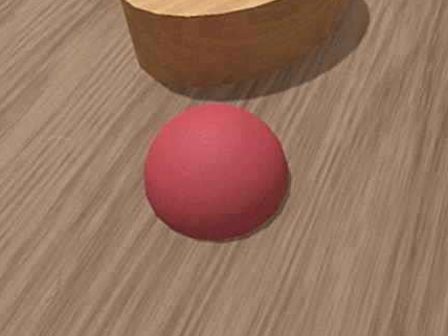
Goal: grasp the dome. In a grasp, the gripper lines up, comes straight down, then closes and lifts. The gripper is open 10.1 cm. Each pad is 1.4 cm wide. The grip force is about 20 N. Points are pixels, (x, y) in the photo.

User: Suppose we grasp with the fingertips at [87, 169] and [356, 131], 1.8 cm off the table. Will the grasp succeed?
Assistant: No.
